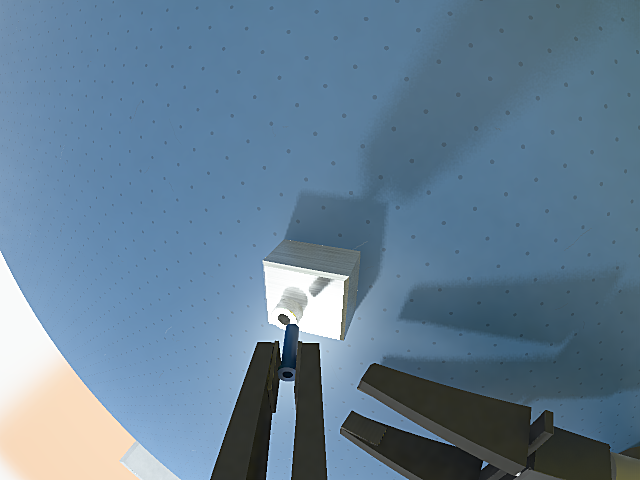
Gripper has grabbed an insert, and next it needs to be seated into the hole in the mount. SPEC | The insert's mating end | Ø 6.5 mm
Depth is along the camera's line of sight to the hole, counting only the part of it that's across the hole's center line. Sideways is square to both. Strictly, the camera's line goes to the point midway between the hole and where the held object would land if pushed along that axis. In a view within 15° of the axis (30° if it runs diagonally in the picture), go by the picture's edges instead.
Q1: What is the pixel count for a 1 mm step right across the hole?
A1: 2.1
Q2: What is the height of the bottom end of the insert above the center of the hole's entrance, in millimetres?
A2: 5 mm
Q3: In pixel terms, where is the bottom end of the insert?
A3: (292, 328)
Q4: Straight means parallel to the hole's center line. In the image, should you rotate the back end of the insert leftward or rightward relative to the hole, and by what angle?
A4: Leftward, 16°
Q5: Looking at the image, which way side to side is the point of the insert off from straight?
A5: Left
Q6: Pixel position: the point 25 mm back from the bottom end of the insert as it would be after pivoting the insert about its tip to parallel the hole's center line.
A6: (270, 364)
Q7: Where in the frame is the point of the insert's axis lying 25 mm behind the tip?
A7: (288, 367)
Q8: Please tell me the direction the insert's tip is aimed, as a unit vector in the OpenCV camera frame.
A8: [0.00, -0.41, 0.91]
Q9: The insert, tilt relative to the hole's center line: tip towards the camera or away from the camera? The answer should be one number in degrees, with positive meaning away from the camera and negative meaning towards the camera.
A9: 9
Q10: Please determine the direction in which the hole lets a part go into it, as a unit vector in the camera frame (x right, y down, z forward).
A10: [0.30, -0.39, 0.87]
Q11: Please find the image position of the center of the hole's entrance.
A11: (283, 319)
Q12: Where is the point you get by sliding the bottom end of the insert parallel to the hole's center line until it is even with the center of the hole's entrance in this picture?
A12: (296, 322)
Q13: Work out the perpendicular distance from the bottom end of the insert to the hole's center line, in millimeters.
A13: 7 mm
